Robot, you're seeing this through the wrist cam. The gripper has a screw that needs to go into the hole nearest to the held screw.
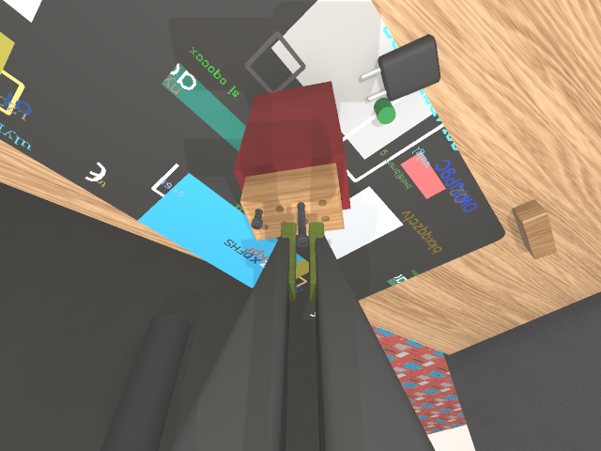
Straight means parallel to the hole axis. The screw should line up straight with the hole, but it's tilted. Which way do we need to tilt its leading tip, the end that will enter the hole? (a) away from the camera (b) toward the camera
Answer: b
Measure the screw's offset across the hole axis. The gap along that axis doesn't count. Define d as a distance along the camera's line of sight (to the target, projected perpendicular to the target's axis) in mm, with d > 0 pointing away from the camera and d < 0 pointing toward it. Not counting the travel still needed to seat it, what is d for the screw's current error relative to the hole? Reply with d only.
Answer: -1.1
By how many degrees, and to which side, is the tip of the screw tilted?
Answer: 2° to the left
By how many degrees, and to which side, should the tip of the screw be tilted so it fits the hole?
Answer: 2° to the right
